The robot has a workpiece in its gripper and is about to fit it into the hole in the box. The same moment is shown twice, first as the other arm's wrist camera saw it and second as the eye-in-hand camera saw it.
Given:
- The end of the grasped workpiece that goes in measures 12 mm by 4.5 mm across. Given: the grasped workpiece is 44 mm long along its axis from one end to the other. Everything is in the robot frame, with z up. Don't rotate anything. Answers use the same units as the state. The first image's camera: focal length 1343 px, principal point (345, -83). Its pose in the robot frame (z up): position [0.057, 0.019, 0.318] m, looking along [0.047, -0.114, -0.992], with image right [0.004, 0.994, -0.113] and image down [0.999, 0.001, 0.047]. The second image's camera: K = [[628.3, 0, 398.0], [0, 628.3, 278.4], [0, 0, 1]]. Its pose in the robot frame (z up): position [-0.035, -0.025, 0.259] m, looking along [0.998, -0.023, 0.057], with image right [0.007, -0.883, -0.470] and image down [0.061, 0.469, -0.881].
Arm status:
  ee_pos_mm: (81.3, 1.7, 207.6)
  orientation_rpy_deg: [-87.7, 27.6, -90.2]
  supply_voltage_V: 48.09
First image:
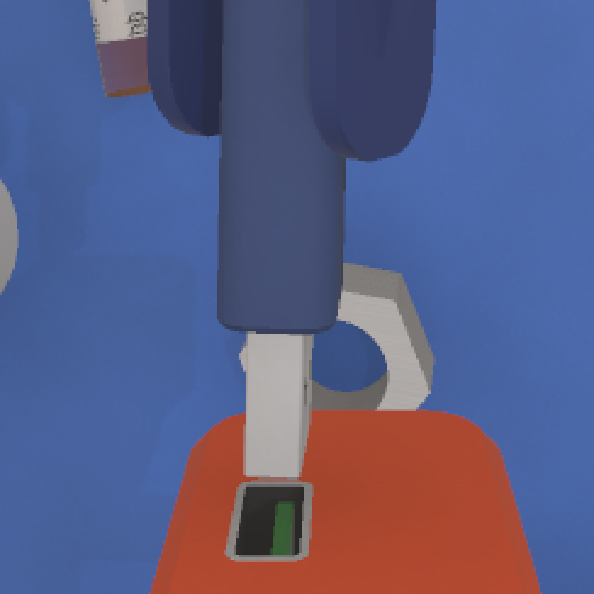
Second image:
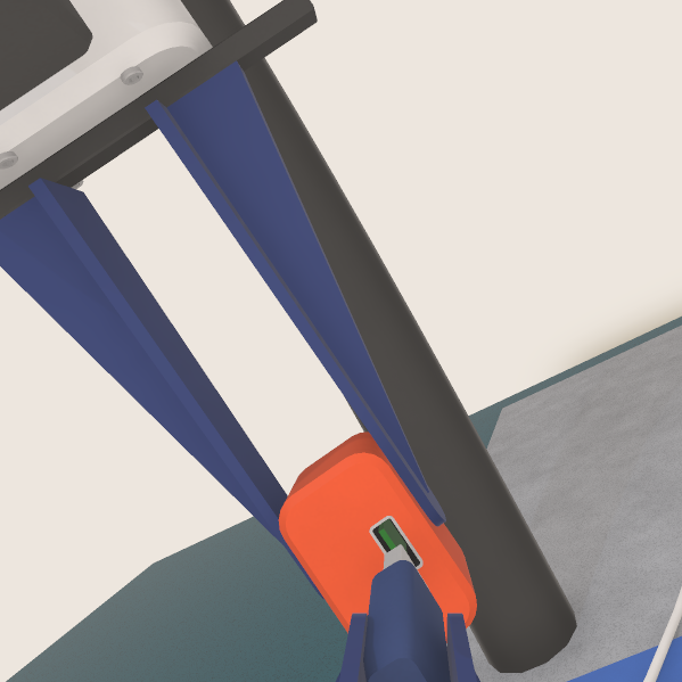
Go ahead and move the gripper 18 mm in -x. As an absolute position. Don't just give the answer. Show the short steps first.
Now at (81.3, 1.7, 207.6)
Move by (-18.0, 0.0, 0.0)
x: 81.3 - 18.0 = 63.3
y: 1.7 + 0.0 = 1.7
z: 207.6 + 0.0 = 207.6
Final answer: (63.3, 1.7, 207.6)
